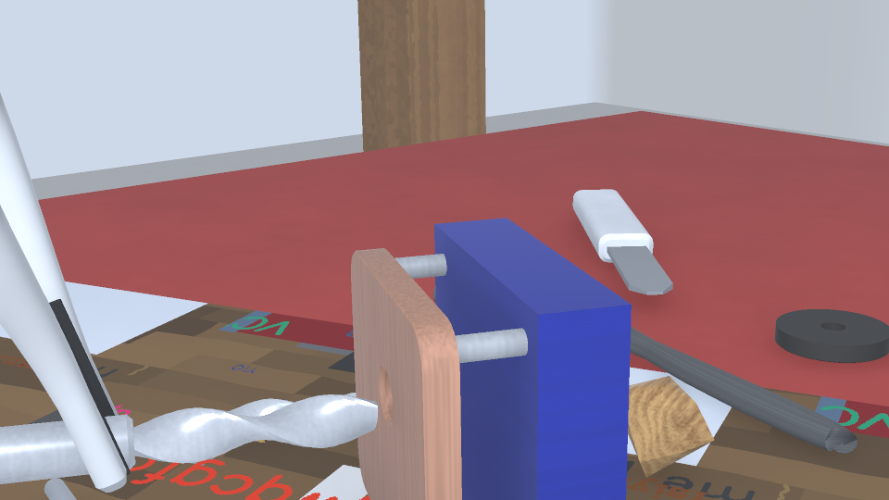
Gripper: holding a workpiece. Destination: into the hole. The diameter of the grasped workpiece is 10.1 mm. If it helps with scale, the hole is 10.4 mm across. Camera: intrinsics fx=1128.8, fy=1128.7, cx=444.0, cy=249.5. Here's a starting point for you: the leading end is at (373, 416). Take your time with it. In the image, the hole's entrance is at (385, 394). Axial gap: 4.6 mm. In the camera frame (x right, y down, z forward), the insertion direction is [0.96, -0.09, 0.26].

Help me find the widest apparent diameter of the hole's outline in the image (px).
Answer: 51 px
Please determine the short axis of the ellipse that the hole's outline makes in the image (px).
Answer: 10 px
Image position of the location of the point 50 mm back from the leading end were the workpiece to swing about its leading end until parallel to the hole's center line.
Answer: (106, 450)
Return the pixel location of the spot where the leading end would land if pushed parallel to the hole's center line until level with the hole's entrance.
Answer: (396, 413)
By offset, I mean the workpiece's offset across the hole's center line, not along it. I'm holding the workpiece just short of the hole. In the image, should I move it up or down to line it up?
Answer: up
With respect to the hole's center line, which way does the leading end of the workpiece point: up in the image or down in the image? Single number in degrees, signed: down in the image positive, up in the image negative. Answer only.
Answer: 1
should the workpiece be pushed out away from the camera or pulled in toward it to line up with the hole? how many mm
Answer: pushed out away from the camera, 9.0 mm
